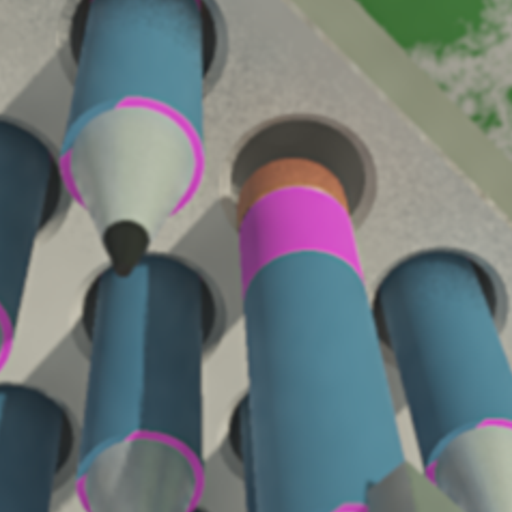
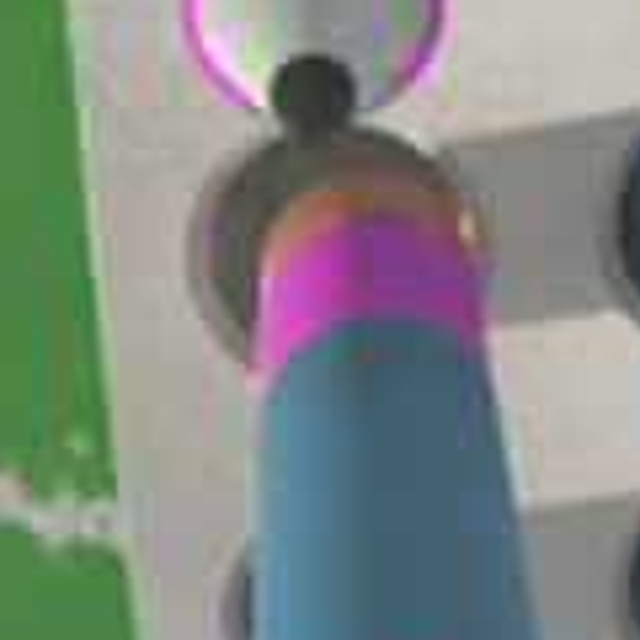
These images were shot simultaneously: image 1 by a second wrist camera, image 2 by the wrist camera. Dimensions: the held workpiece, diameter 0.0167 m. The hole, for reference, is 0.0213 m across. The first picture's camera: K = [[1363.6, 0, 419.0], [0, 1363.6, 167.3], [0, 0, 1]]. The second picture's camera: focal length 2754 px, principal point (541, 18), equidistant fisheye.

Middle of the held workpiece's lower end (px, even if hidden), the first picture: (291, 205)
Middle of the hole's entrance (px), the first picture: (298, 186)
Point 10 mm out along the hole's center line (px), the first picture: (303, 215)
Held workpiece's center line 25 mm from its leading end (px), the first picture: (303, 286)
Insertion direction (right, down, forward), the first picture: [-0.15, -0.42, 0.90]
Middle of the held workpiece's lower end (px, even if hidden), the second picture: (367, 268)
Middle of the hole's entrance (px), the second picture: (339, 256)
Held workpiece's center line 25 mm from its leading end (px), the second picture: (376, 395)
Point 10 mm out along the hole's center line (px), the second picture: (341, 302)
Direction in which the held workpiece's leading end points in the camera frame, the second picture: [-0.09, -0.27, 0.96]
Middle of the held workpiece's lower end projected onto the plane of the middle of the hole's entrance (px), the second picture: (366, 252)
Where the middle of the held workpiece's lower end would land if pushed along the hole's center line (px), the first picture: (289, 195)
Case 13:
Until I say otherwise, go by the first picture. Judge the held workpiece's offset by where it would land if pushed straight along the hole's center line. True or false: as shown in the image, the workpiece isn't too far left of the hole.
False
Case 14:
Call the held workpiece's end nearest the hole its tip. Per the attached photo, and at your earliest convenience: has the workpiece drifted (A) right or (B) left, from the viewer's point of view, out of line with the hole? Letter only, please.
B
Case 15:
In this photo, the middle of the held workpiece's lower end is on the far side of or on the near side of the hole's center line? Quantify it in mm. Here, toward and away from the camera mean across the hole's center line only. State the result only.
1.4 mm to the far side
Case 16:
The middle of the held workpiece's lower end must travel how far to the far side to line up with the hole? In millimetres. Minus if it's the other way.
-1.4
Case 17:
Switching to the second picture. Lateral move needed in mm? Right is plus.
-2.1 mm
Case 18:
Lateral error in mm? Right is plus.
2.1 mm
